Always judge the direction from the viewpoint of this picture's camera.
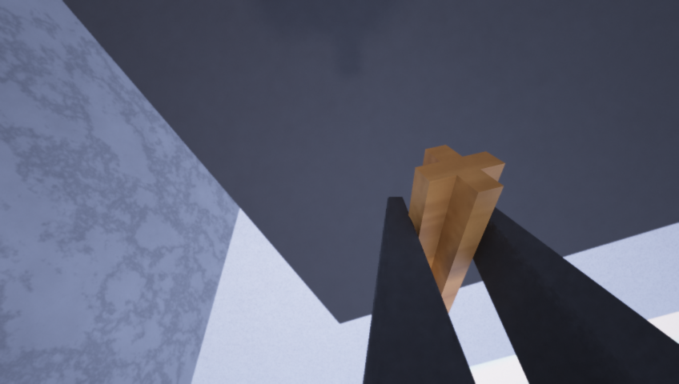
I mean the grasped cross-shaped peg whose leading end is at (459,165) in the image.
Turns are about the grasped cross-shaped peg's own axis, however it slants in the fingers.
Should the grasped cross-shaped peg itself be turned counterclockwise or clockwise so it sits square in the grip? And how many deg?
Clockwise, 16.1 degrees
